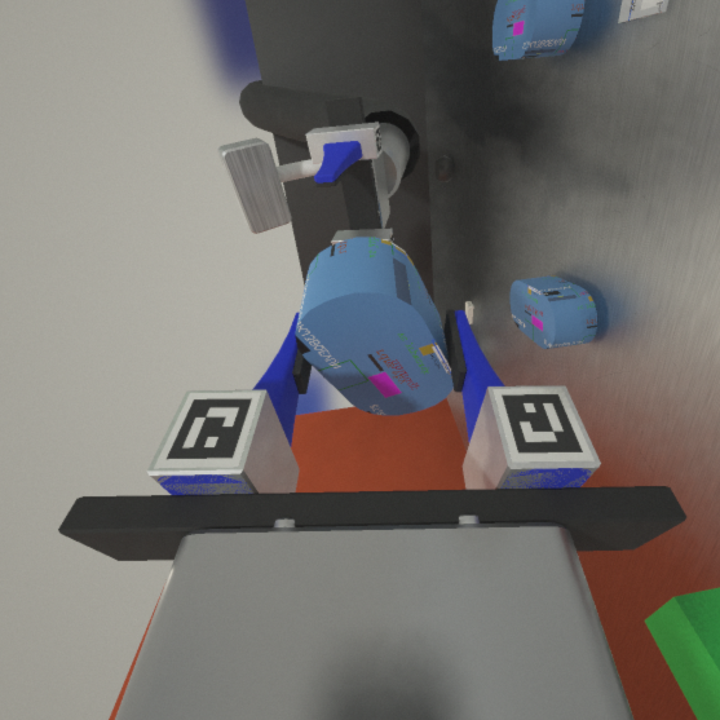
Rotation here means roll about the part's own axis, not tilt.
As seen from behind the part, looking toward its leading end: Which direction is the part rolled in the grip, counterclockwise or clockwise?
Counterclockwise
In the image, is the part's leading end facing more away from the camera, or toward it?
Away
